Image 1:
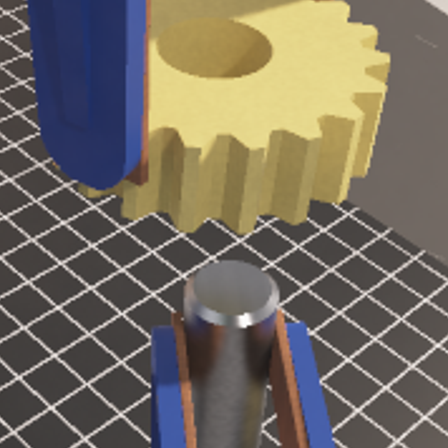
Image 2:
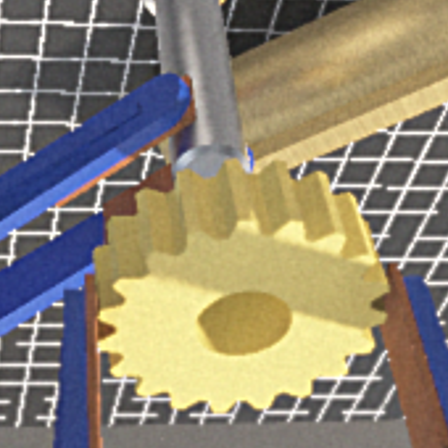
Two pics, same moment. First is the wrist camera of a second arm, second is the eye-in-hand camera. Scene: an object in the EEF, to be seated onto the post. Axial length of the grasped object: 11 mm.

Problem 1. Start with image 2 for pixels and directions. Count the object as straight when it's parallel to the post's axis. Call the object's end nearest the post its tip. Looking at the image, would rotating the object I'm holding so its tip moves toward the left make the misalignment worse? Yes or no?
Yes
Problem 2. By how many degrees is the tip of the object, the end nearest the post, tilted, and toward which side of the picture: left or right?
2.5° to the left
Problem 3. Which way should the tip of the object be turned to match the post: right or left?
Right
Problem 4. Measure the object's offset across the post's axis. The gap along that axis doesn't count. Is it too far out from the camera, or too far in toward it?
Too far in toward the camera, 5 mm.
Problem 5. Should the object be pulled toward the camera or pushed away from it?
pushed
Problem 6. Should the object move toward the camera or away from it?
away
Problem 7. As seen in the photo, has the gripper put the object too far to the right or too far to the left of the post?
It has put it too far to the right.
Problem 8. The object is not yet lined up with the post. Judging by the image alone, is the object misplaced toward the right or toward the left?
Toward the right
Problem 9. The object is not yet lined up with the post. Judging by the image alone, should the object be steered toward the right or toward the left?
Toward the left
